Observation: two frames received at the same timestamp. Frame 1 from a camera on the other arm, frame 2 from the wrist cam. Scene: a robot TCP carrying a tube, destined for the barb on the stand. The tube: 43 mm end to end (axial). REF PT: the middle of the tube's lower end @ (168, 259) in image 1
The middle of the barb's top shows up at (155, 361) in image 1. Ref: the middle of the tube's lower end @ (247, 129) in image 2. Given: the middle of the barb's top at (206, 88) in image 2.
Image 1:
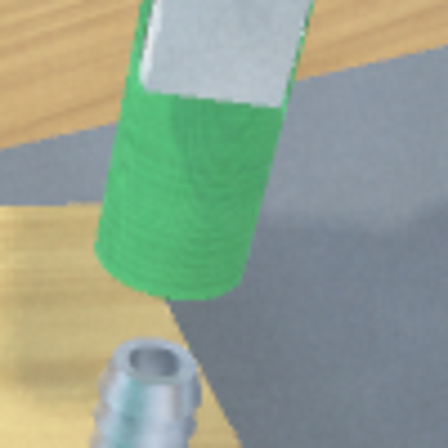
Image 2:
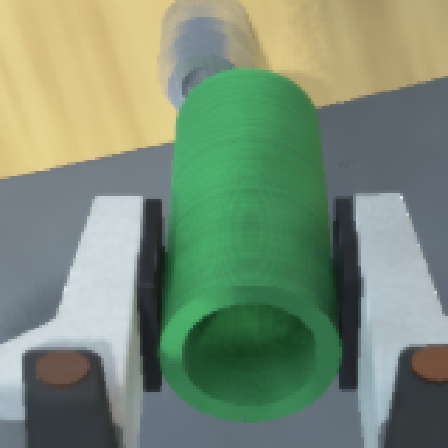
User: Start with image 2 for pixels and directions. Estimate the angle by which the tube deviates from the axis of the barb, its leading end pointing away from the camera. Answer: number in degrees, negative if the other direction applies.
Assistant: -2
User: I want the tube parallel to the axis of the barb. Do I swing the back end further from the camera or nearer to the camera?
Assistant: nearer
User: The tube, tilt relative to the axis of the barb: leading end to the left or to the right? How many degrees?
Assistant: 1° right
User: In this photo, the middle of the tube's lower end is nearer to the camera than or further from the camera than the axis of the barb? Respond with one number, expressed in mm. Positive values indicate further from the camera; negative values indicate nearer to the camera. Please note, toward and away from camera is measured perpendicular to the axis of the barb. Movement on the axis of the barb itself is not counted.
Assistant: 0.1
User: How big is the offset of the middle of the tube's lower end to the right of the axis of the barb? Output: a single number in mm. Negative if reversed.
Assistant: 5.2
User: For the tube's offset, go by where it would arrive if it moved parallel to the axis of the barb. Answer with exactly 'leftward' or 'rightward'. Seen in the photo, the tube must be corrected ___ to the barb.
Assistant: leftward
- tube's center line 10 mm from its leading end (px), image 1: (185, 184)
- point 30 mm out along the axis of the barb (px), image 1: (198, 132)
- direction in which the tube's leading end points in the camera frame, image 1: [-0.12, 0.72, 0.68]
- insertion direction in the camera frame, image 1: [-0.09, 0.74, 0.67]
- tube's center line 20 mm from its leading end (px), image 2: (248, 221)
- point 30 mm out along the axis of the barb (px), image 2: (204, 211)
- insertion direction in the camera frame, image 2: [-0.02, -0.34, 0.94]
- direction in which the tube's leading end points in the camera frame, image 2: [-0.01, -0.37, 0.93]
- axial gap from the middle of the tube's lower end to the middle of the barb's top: 11.0 mm
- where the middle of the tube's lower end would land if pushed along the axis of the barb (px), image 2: (245, 88)
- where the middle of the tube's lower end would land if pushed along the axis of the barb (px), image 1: (154, 337)
